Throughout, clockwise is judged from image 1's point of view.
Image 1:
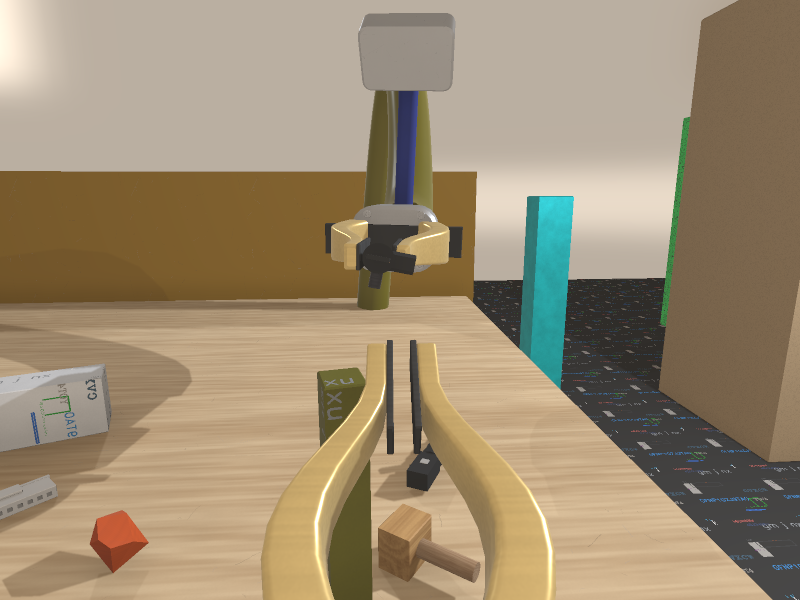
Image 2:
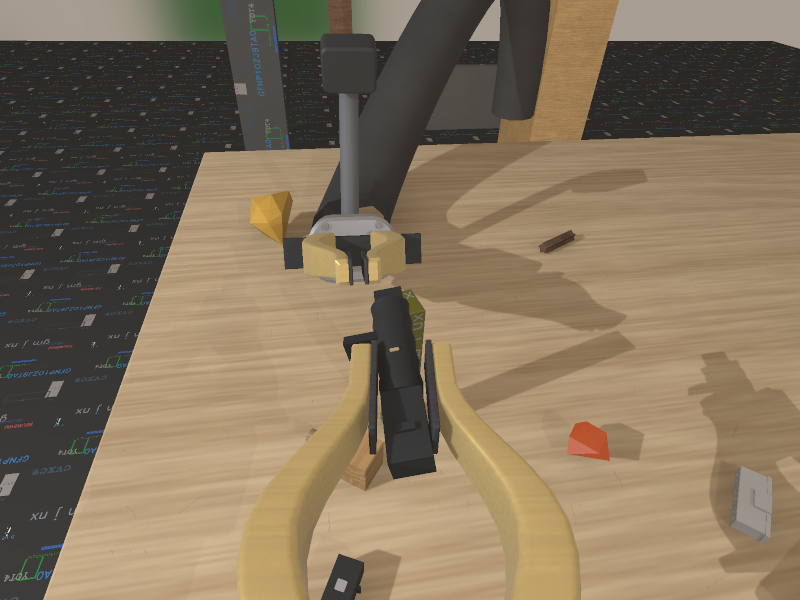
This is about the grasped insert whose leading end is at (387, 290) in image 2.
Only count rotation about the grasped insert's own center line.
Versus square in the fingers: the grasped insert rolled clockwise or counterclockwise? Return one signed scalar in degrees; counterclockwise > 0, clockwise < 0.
-9
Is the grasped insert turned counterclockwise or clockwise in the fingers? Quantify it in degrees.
9 degrees clockwise
